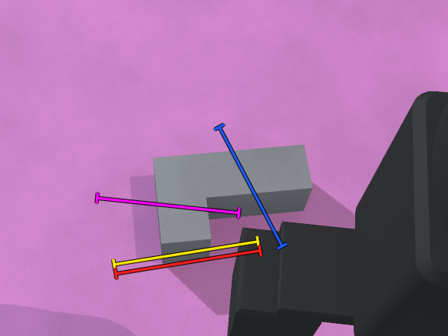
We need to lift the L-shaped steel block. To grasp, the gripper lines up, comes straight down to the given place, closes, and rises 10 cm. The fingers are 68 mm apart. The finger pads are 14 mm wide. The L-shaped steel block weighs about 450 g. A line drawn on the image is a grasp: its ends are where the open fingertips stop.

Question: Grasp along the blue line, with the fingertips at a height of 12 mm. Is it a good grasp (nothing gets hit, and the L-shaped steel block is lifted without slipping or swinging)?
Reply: Yes
